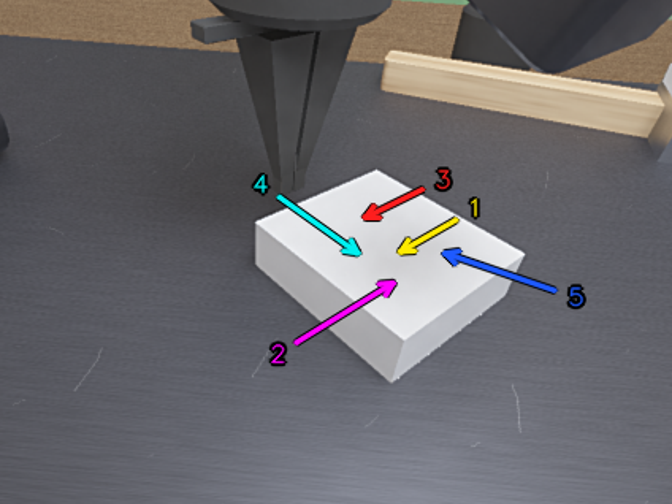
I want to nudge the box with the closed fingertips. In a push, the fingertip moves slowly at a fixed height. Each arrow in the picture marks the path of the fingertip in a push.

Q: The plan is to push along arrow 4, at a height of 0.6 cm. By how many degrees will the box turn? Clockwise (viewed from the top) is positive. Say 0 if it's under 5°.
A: 0
